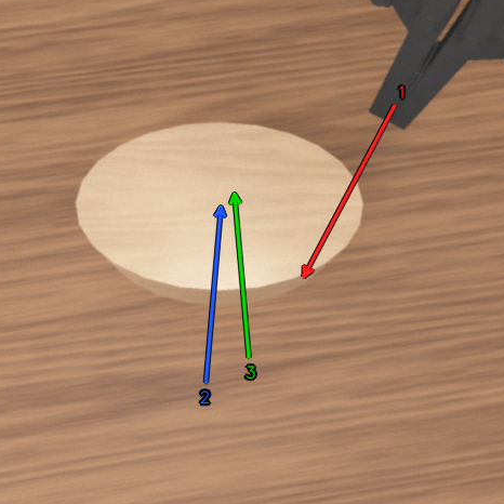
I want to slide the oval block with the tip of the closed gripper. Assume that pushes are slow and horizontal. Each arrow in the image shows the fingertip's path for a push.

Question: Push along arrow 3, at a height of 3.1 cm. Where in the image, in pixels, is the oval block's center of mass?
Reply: (219, 220)

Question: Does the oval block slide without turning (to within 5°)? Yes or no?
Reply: No
